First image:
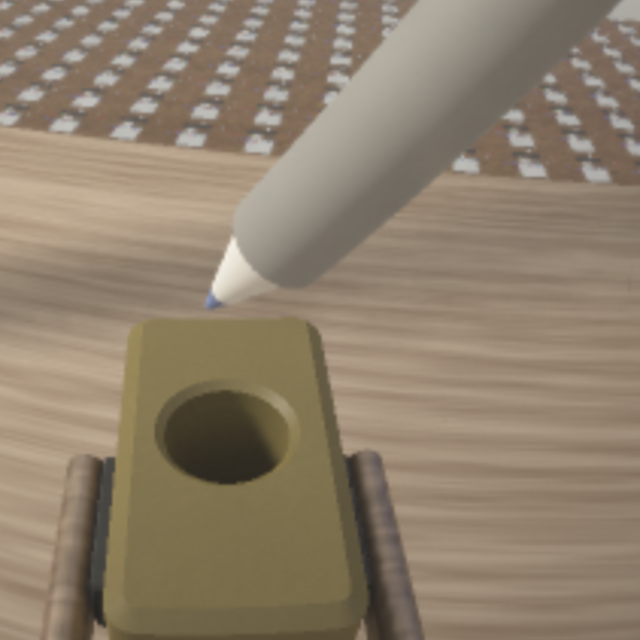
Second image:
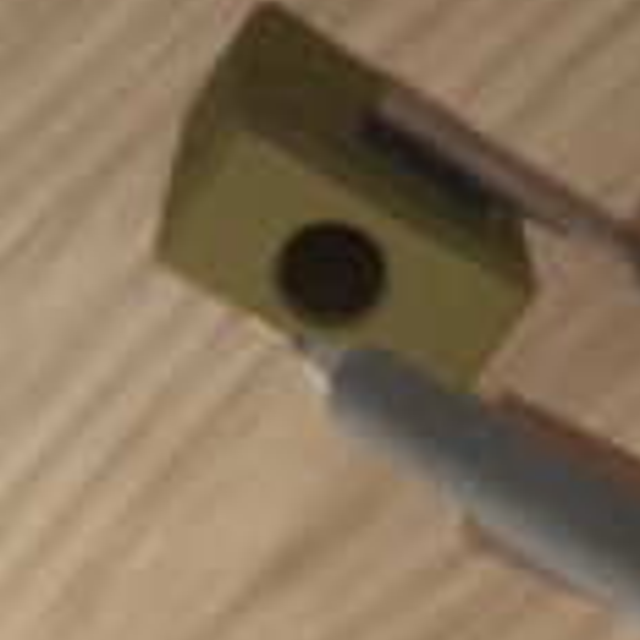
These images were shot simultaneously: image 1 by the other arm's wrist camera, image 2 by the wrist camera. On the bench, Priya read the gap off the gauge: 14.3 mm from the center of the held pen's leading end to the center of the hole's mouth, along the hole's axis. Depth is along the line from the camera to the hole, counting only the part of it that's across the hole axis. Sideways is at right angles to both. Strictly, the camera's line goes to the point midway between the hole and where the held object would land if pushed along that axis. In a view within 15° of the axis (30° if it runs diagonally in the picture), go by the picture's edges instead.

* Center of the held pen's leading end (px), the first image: (209, 305)
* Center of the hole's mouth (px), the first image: (227, 429)
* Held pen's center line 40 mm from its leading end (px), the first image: (473, 46)
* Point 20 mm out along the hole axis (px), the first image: (233, 287)
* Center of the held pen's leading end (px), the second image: (293, 342)
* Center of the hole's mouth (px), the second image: (333, 275)
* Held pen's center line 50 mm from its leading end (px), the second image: (595, 532)
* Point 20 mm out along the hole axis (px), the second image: (335, 376)
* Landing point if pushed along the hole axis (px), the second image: (295, 272)
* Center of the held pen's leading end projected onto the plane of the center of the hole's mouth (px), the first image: (207, 401)
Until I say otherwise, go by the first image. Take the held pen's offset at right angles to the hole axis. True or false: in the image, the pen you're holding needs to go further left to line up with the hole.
False
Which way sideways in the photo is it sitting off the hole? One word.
left
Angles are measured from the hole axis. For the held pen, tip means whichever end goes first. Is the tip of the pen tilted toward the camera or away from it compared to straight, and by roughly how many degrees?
Away from the camera, 23°
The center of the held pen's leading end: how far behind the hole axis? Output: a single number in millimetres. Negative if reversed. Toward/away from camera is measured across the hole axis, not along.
4.1
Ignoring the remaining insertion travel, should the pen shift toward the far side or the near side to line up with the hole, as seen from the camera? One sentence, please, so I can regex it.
It should shift toward the near side.
